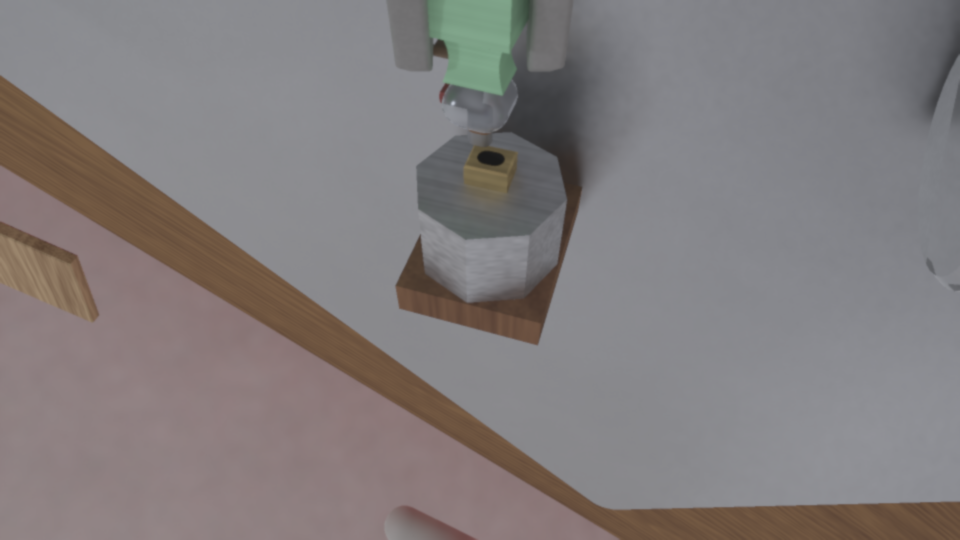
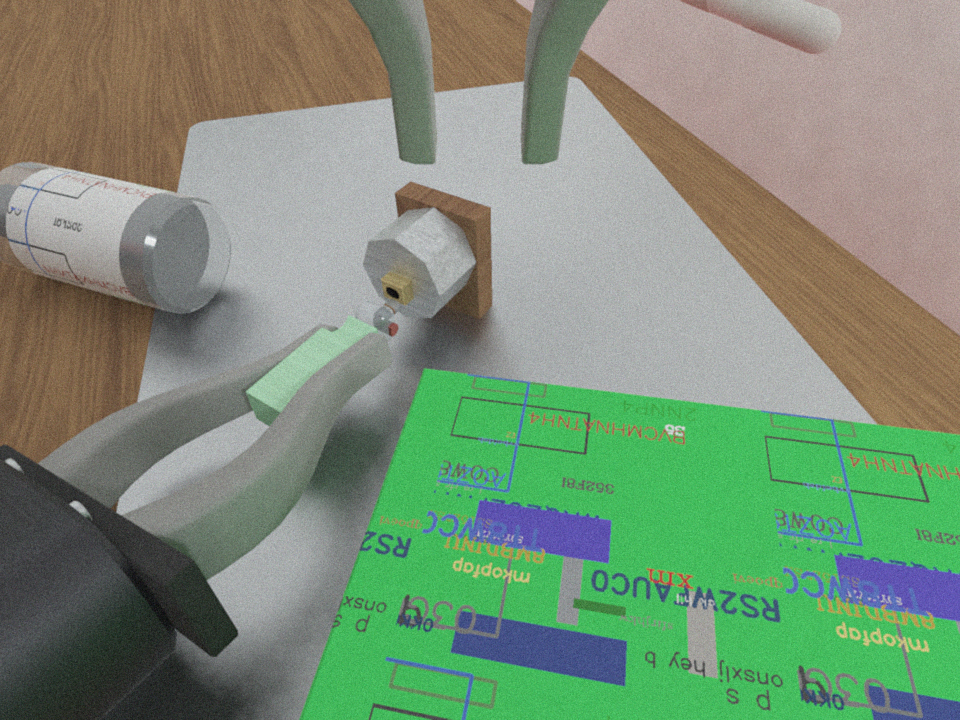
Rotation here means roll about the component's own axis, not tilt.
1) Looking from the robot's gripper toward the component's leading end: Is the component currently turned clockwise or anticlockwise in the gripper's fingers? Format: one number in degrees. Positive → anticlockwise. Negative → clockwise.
-20
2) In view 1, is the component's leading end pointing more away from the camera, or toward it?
away
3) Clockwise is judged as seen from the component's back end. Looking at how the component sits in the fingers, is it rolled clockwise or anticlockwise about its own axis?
clockwise
